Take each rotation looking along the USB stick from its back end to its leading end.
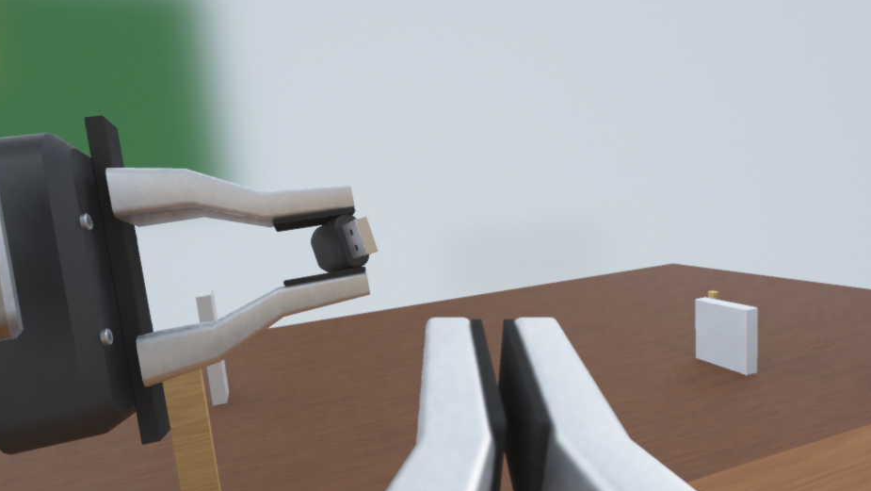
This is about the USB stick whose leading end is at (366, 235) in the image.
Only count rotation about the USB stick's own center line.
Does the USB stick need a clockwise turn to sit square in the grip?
No
